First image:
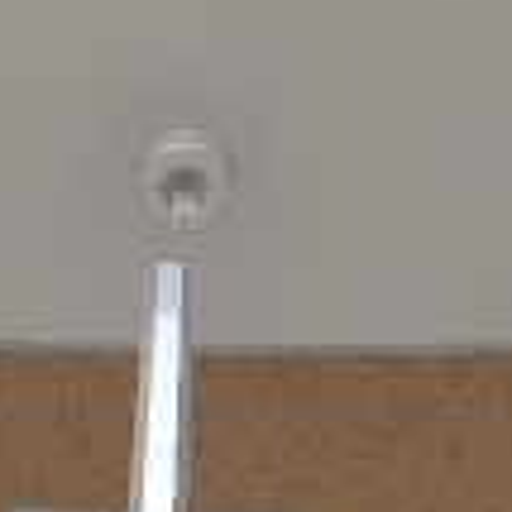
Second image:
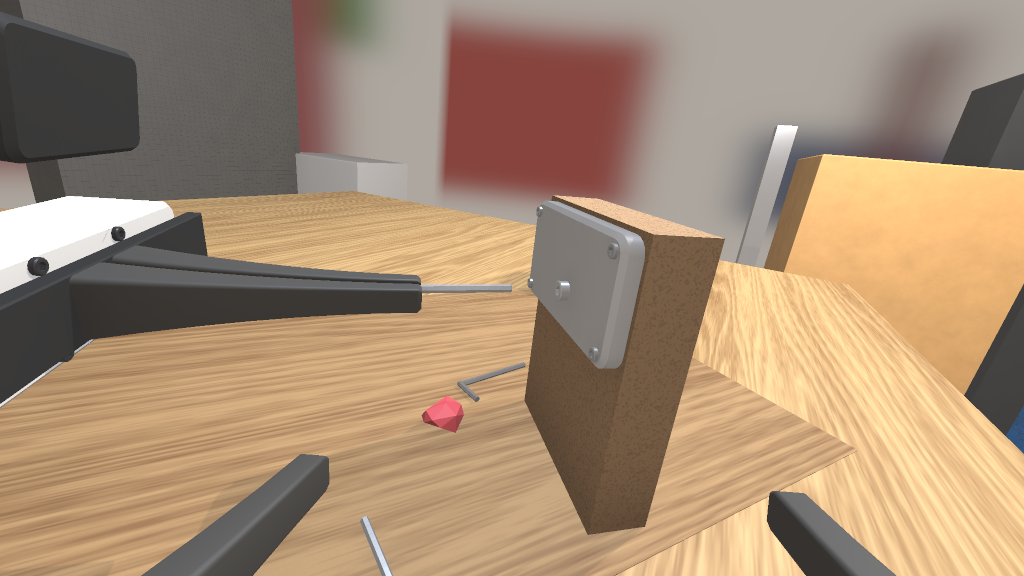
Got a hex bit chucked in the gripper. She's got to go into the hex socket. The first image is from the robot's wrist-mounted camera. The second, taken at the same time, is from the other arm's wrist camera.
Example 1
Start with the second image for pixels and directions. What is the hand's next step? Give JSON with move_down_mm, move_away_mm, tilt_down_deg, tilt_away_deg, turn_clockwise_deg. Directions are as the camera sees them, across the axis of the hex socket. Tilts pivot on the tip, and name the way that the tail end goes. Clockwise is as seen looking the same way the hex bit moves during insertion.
{"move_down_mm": 0.5, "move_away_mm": -0.6, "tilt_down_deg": -1, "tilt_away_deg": 0, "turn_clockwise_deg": -2}
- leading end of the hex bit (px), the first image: (169, 280)
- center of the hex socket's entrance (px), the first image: (184, 190)
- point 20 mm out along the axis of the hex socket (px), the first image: (180, 290)
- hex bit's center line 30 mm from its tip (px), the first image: (158, 504)
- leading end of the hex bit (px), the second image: (511, 288)
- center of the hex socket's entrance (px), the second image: (557, 290)
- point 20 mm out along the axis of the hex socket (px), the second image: (508, 289)
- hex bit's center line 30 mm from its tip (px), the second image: (433, 288)
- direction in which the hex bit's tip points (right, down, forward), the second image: [0.97, -0.01, 0.24]
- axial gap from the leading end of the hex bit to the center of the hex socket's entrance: 18.9 mm
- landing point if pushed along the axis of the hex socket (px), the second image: (556, 289)
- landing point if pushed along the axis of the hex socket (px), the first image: (174, 187)
